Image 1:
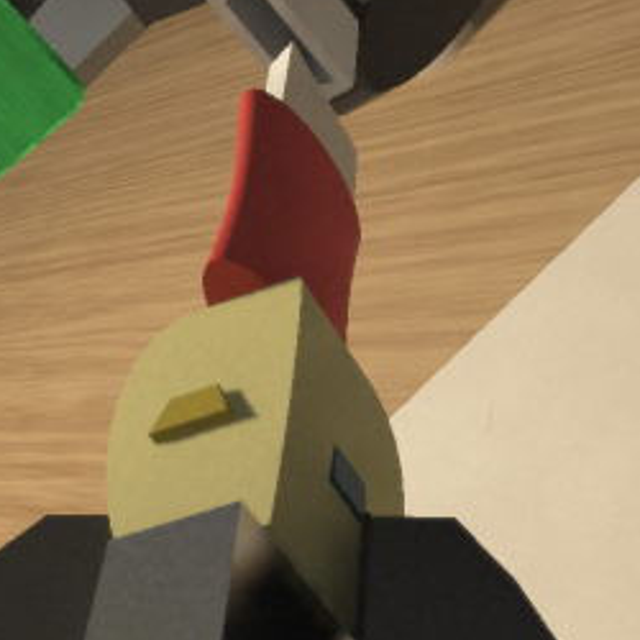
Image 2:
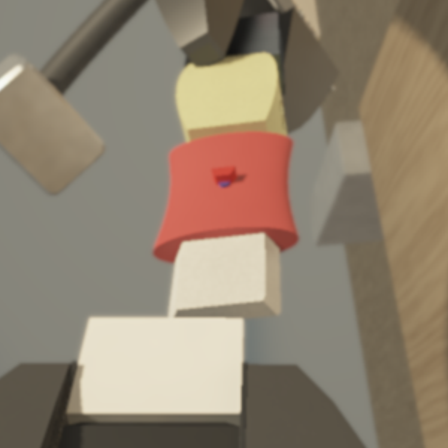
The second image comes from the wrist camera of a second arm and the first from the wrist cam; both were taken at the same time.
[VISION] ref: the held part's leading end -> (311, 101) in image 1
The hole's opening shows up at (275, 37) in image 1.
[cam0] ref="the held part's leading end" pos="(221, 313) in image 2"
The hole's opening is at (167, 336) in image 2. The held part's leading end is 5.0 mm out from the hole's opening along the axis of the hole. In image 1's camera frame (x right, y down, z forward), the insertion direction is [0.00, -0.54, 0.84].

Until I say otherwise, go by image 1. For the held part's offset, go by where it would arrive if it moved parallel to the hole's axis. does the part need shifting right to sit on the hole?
no
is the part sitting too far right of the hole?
yes
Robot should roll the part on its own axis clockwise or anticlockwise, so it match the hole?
anticlockwise
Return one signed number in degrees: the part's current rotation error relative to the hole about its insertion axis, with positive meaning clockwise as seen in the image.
9
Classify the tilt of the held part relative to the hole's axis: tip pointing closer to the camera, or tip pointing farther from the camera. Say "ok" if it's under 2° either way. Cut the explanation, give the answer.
ok
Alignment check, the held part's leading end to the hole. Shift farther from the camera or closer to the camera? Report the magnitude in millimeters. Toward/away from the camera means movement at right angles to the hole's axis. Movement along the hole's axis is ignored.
6 mm closer
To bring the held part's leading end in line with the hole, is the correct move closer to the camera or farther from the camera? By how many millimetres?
6 mm closer
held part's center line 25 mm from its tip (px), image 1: (295, 226)
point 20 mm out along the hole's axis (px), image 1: (258, 126)
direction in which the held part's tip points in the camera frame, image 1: [0.00, -0.54, 0.84]
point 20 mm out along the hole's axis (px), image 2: (179, 246)
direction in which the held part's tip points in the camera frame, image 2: [0.01, 0.52, -0.85]
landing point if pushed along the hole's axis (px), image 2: (220, 337)
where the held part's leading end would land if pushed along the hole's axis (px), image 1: (314, 80)
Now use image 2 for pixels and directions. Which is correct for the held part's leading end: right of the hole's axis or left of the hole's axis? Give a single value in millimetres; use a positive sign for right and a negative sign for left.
8
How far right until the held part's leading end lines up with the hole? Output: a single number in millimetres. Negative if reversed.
-8
